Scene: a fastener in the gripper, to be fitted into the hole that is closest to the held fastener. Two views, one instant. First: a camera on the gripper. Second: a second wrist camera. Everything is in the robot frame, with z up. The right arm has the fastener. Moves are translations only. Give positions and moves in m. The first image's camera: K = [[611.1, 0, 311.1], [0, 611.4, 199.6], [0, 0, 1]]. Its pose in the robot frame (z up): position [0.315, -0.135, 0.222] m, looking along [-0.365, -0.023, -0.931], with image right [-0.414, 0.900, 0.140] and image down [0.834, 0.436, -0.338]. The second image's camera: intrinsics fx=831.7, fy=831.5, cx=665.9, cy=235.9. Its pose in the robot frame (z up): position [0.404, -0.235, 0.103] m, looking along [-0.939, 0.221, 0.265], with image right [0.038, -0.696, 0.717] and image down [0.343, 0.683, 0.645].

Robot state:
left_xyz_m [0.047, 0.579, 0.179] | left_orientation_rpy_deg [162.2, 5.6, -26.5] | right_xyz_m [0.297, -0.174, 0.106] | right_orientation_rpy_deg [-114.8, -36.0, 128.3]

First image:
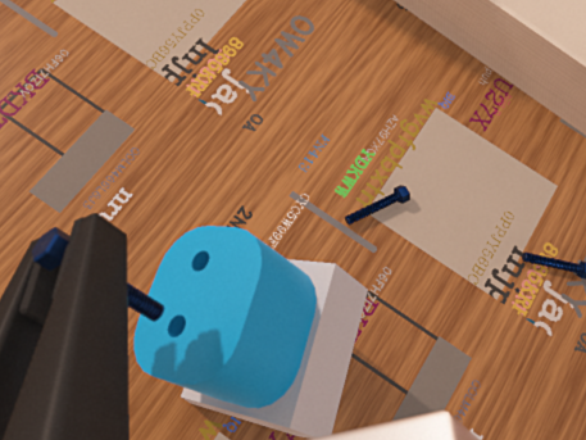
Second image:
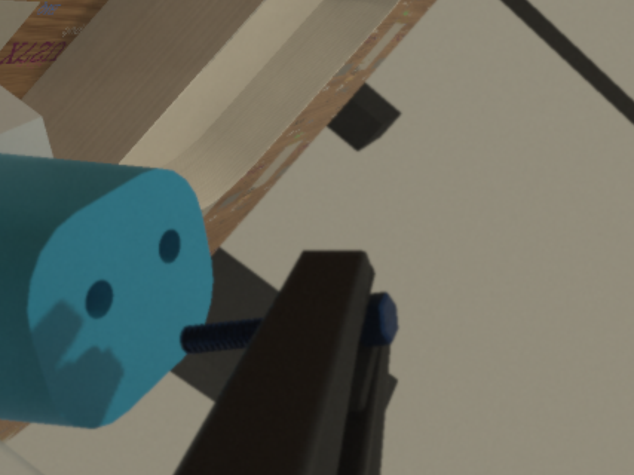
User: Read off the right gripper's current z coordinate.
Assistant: 0.106 m
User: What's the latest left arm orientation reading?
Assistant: [162.2, 5.6, -26.5]
